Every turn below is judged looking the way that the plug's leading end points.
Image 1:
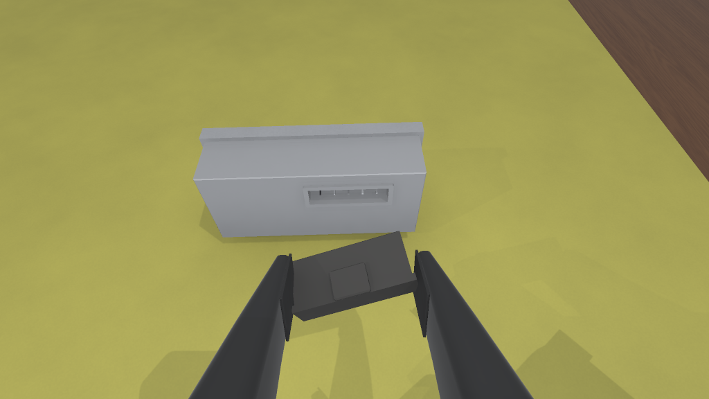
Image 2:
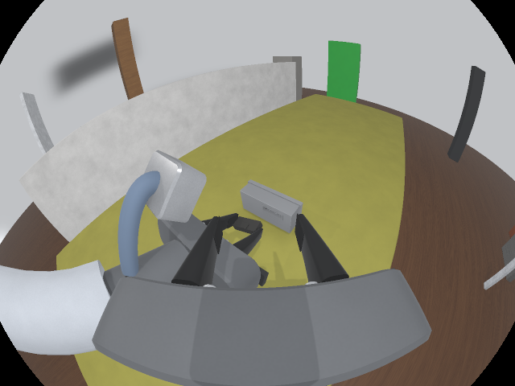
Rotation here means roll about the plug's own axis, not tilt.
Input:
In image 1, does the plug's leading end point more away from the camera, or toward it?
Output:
Away
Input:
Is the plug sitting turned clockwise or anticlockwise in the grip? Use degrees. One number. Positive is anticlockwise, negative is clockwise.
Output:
13
